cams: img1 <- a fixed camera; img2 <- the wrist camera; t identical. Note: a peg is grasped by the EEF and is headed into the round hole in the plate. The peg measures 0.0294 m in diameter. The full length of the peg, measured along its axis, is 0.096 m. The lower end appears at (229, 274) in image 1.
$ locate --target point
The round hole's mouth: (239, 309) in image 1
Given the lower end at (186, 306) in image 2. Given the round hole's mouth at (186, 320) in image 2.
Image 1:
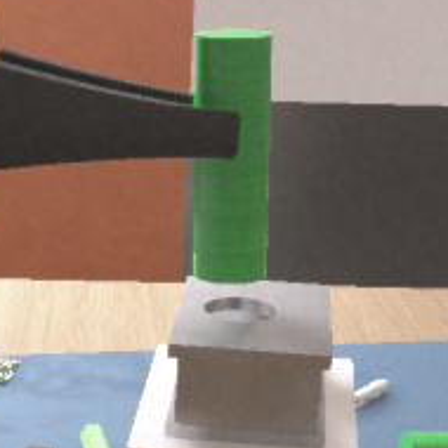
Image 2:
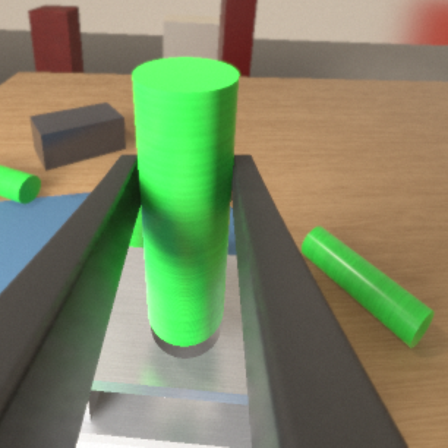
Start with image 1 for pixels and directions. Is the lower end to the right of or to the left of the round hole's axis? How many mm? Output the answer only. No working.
4.8 mm left
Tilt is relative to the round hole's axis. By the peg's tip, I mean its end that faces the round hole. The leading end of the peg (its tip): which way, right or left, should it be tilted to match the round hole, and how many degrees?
Left, 2°
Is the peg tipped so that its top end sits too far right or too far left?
left
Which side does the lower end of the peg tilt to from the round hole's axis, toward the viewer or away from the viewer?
toward
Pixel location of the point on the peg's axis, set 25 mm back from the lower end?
(230, 214)
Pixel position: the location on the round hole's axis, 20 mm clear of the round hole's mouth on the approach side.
(242, 262)
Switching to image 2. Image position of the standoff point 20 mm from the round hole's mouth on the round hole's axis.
(188, 285)
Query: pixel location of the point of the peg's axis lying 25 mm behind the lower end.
(186, 259)
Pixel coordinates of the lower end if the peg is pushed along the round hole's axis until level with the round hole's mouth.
(185, 332)
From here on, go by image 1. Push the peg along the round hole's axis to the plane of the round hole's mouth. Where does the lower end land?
(227, 308)
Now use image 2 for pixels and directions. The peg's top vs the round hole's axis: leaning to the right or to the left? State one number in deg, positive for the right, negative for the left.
-2
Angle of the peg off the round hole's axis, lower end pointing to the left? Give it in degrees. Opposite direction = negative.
-2
